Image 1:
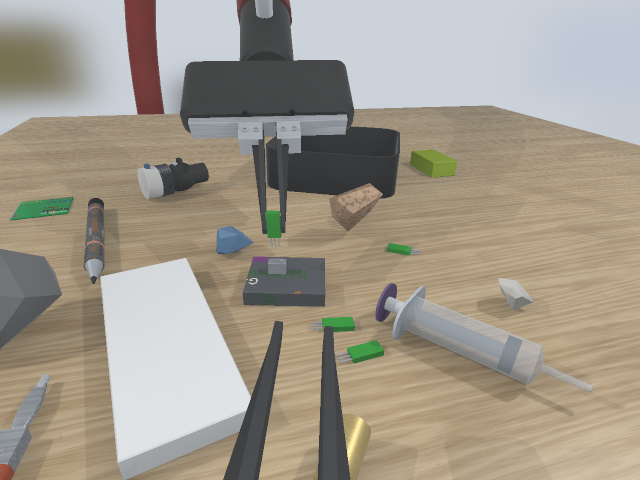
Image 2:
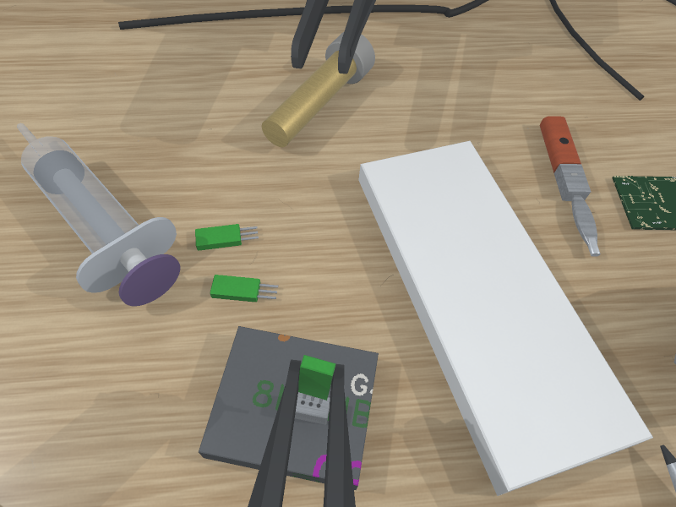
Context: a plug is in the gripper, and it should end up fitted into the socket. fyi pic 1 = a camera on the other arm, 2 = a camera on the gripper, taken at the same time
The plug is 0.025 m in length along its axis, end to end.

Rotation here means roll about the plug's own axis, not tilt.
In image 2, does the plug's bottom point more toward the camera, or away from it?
away

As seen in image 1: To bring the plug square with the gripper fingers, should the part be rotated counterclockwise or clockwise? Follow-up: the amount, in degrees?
10 degrees counterclockwise

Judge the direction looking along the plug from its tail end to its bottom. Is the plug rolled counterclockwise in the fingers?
no

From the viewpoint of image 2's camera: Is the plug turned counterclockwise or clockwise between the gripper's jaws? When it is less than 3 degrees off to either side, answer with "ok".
clockwise

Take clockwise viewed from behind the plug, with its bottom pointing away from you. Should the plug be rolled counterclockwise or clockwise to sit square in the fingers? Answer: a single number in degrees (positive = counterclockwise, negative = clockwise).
+10
